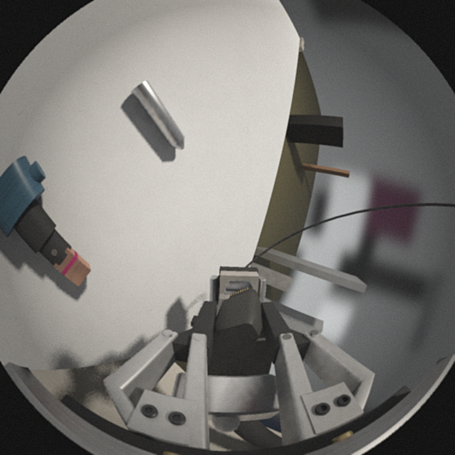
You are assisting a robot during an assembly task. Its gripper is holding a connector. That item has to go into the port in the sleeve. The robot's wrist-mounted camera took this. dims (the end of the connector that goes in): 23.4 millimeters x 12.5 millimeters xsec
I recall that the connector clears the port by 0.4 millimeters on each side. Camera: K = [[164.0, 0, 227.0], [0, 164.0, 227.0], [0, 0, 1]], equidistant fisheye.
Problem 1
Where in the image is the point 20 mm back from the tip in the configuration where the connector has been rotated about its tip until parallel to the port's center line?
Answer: (245, 309)
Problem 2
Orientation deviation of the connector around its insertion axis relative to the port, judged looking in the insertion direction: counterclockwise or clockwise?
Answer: counterclockwise
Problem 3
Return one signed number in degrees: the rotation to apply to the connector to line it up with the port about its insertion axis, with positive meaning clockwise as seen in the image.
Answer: 29
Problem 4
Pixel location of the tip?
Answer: (242, 296)
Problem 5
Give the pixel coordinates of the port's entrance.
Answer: (239, 288)
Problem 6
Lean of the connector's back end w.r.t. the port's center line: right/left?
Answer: Left
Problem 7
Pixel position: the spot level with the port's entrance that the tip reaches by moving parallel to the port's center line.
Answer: (241, 288)
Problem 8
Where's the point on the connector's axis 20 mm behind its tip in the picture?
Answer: (240, 310)
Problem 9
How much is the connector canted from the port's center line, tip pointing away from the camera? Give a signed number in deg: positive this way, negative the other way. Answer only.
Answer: -2
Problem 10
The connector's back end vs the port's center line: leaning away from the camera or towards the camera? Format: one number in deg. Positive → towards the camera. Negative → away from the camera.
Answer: -2
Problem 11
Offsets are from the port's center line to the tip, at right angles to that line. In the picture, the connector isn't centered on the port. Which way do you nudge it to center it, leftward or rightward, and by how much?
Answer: Leftward, 2.2 mm
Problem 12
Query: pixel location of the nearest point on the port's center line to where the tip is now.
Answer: (240, 296)
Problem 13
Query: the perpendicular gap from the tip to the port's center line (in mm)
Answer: 2.3
